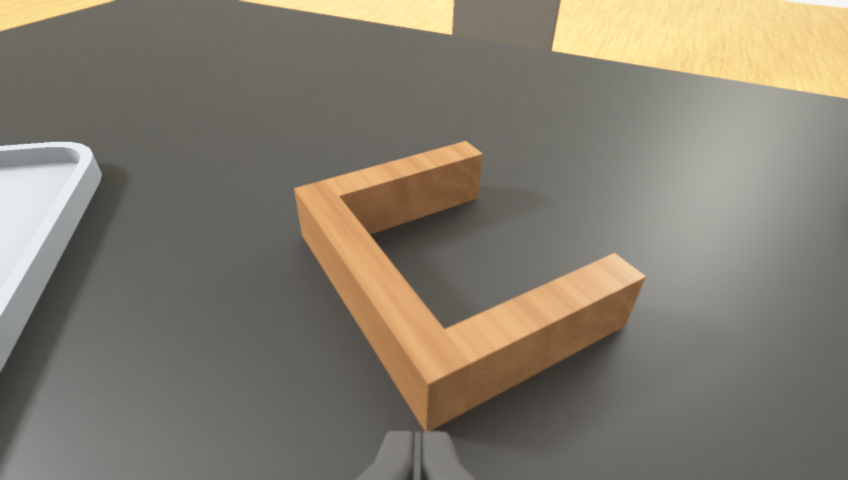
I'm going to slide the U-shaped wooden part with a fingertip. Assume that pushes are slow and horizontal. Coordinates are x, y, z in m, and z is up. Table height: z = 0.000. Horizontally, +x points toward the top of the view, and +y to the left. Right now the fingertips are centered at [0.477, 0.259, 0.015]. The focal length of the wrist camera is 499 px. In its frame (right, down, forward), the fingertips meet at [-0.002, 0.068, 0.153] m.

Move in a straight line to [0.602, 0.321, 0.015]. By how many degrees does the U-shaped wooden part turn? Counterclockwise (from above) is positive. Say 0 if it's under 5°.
0
